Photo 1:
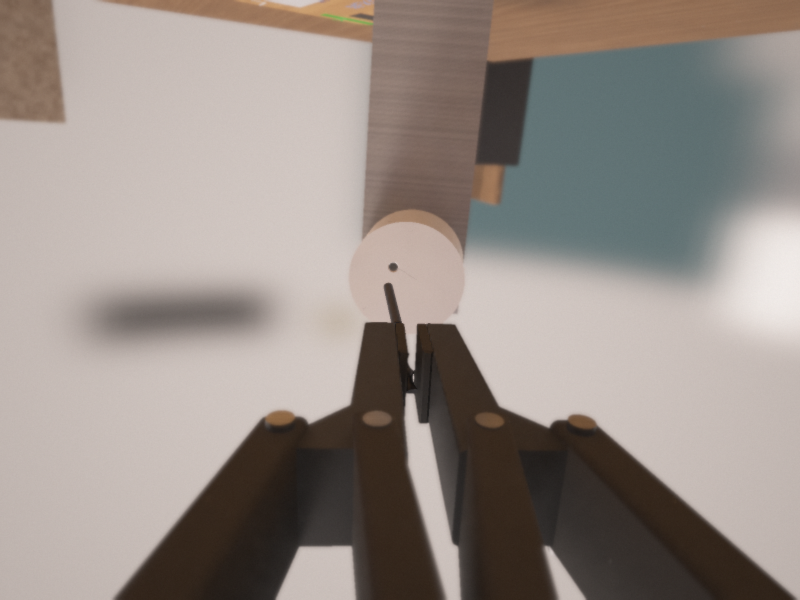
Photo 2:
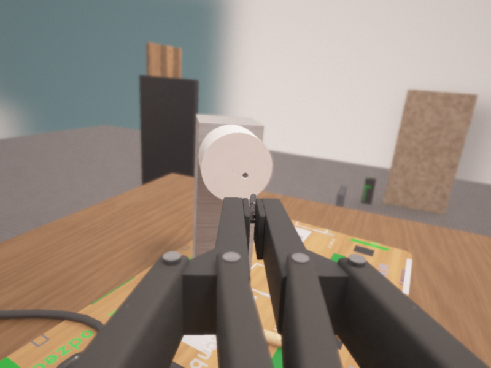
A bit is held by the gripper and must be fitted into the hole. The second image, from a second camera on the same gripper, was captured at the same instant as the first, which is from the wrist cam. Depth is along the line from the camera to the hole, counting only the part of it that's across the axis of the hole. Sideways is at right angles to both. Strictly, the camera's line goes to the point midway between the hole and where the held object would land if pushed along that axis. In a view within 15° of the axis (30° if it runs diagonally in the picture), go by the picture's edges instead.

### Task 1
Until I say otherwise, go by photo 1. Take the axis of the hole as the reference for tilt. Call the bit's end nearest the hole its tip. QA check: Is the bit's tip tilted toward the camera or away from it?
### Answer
The tip is tilted 6° toward the camera.

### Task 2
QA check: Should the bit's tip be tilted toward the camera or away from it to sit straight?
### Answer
The tip should be tilted 6° away from the camera.

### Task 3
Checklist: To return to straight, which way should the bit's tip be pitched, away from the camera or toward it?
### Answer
The tip should be pitched 6° away from the camera.

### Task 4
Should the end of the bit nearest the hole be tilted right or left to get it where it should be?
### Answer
right

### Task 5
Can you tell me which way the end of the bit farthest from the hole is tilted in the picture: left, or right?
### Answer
Right

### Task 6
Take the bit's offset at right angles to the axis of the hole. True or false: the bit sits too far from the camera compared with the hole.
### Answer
False

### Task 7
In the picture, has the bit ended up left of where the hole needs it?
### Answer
No
